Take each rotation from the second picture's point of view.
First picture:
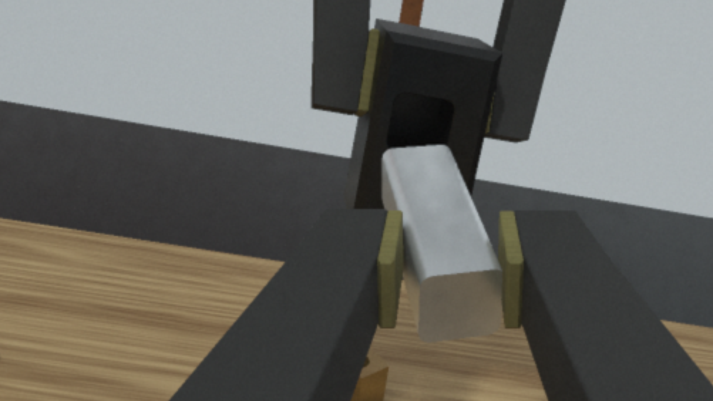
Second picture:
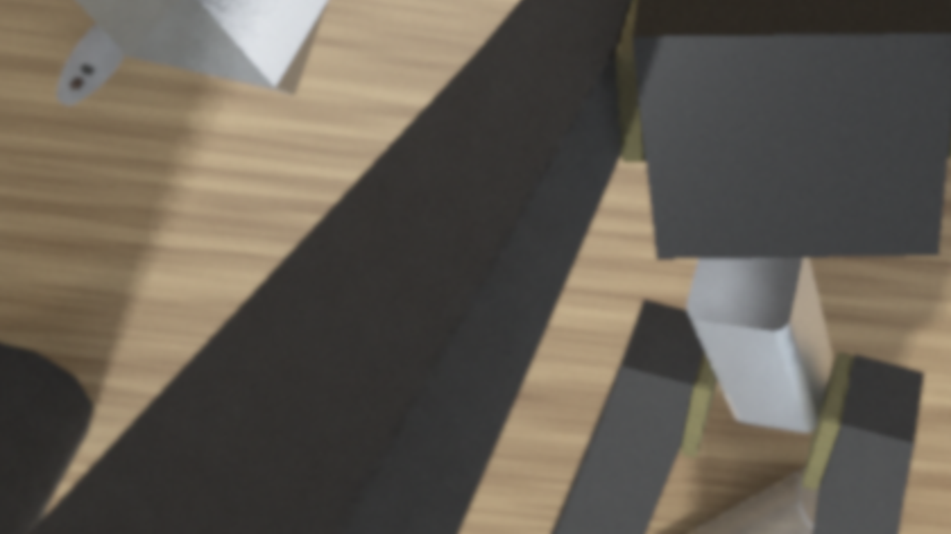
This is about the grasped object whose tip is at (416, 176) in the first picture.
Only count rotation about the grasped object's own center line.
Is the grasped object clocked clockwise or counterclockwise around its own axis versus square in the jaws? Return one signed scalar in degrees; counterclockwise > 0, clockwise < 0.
2
